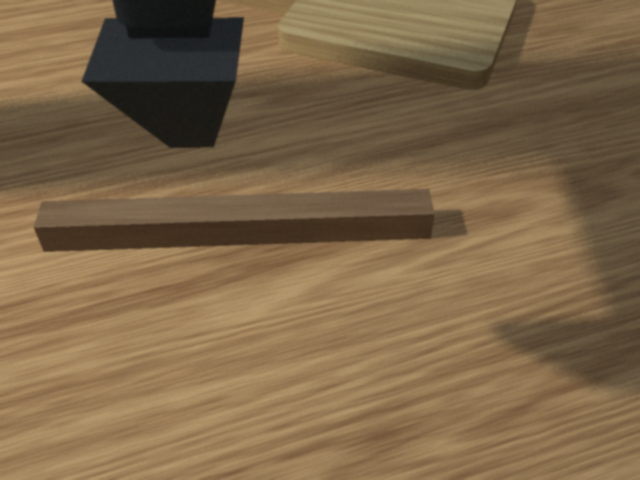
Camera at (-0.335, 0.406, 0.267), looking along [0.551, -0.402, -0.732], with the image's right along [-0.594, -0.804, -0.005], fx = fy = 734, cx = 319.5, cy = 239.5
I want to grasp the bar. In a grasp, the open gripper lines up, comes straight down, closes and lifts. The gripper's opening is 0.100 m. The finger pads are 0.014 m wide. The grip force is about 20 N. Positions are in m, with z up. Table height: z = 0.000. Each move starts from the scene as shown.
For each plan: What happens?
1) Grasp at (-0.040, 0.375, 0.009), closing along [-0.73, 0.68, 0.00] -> The fingers miss it, and close on air.
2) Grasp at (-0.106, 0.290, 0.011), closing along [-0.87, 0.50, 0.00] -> It's held firmly, and lifts cleanly.
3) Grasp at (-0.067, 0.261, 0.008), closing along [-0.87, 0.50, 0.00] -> A finger hits the bar on the way in.
